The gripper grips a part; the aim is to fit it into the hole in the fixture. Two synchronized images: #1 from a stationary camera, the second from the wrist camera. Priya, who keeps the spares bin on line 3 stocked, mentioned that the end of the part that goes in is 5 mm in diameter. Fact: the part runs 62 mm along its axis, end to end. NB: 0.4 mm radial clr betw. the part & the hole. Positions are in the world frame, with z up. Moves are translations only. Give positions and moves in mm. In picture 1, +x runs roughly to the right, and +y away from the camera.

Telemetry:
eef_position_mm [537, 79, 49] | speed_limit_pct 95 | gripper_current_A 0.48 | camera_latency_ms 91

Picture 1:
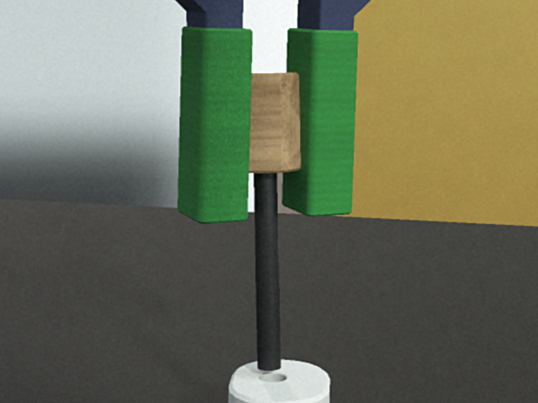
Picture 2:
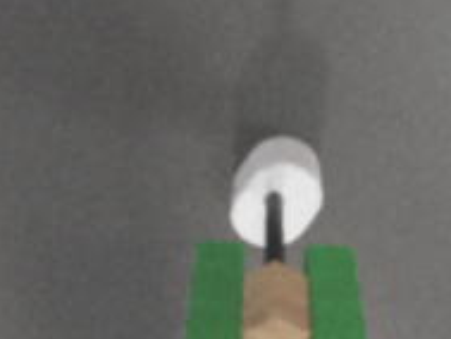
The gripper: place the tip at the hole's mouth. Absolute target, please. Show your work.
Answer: Now at [537, 79, 49]
Move by [1, -2, -1]
x: 537 + 1 = 538
y: 79 - 2 = 77
z: 49 - 1 = 48
Answer: [538, 77, 48]

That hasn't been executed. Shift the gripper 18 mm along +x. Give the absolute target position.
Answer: [555, 79, 49]
